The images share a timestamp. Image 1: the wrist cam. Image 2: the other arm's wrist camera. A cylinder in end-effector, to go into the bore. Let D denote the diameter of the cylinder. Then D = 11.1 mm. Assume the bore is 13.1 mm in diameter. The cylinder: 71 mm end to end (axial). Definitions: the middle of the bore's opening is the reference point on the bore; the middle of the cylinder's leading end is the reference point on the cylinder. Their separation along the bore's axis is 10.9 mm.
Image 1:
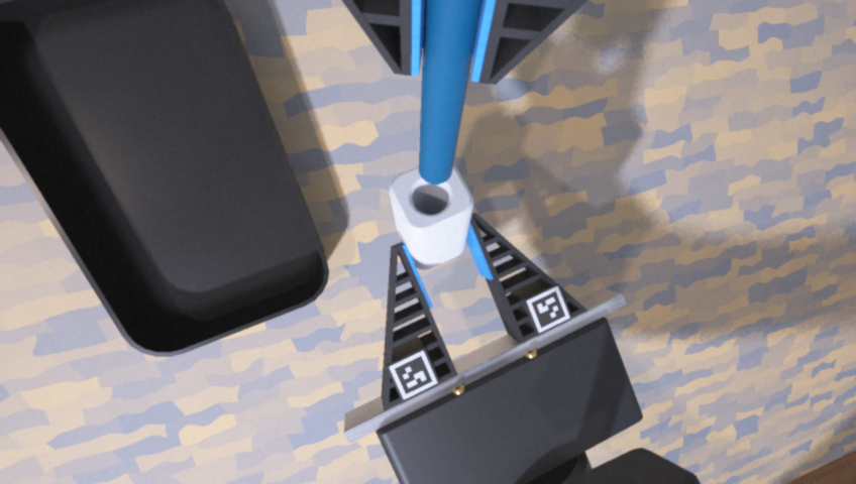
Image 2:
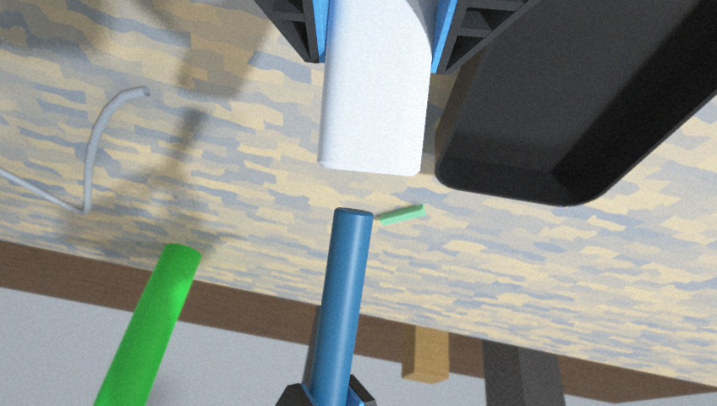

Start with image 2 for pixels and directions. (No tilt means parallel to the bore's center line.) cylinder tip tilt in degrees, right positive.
3
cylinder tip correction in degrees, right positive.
-3
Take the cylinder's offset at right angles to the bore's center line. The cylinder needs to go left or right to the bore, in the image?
Right
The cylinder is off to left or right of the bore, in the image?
Left
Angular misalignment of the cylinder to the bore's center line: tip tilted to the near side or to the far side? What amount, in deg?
far side, 1°
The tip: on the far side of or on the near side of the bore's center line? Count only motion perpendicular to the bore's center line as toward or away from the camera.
far side
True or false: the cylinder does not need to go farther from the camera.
True
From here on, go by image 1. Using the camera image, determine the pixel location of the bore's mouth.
(430, 196)
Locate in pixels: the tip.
(435, 170)
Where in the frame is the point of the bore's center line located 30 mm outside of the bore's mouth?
(429, 149)
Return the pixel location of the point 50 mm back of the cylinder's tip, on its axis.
(447, 55)
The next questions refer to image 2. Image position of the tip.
(354, 210)
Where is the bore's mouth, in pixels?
(369, 172)
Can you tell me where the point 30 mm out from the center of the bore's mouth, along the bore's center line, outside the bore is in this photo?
(359, 281)
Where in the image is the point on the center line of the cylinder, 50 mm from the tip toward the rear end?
(329, 381)
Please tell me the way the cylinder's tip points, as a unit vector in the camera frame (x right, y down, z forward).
[0.14, -0.99, -0.08]
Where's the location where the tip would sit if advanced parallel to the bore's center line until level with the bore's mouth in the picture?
(358, 170)
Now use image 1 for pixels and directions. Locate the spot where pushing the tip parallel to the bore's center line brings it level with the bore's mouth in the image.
(435, 186)
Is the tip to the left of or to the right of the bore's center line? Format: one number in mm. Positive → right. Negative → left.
2
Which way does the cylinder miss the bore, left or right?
right
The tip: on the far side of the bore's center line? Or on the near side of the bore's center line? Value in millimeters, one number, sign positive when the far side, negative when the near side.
4
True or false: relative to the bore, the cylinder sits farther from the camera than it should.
True
